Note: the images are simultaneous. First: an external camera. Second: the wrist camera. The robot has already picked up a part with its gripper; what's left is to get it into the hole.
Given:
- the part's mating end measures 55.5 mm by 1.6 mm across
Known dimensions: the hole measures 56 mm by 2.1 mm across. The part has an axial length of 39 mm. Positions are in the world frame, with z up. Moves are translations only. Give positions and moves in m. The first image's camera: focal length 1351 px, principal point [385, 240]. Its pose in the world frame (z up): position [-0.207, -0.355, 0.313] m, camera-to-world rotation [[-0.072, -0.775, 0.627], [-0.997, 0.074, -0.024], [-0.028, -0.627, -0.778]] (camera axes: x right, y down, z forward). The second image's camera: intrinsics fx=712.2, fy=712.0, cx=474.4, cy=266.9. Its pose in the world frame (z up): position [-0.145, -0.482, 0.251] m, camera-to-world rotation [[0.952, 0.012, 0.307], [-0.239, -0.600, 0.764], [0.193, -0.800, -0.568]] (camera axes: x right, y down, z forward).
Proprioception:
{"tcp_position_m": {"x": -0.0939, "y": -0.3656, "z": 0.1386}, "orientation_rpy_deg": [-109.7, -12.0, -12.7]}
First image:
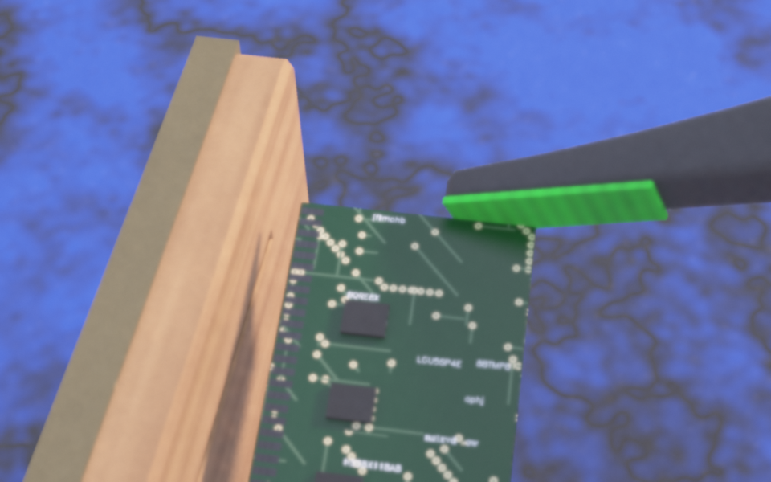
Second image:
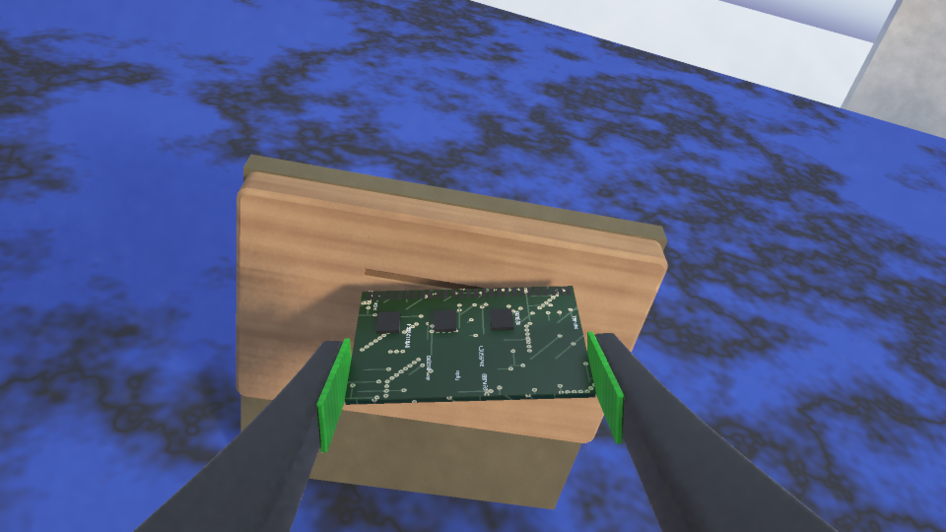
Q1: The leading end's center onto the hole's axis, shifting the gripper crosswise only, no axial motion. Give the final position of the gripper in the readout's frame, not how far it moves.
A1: {"x": -0.0937, "y": -0.3657, "z": 0.1337}
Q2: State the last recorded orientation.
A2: [-109.7, -12.0, -12.7]
